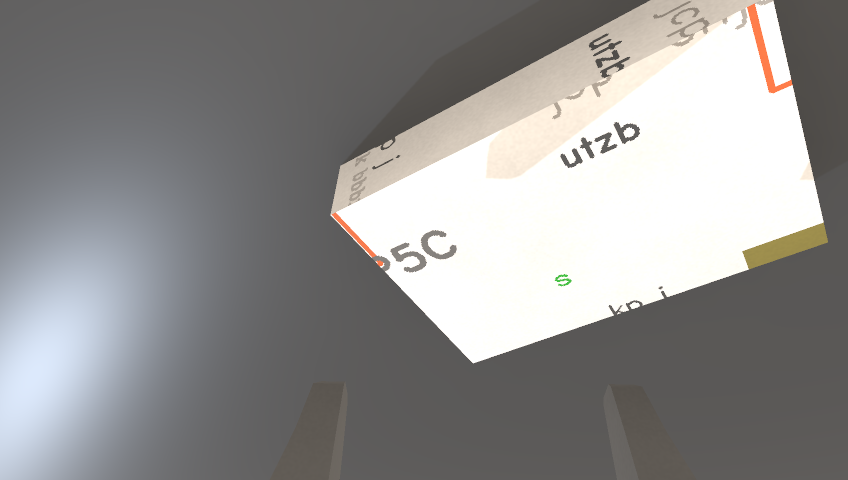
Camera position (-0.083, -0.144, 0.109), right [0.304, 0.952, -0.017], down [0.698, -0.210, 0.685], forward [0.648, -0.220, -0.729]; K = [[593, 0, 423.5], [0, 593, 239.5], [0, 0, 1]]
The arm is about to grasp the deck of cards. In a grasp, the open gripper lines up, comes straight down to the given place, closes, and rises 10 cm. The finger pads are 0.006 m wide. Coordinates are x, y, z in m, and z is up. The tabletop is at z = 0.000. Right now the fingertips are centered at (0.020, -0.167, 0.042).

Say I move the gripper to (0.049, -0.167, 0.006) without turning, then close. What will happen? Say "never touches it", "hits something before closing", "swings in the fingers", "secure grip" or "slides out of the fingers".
slides out of the fingers

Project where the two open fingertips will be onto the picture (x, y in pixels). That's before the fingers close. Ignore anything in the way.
(399, 333) and (588, 335)

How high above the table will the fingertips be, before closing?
0.006 m

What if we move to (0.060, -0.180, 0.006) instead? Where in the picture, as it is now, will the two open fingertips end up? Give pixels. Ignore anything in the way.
(370, 362) and (549, 364)

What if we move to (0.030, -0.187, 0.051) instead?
(272, 466) and (522, 469)
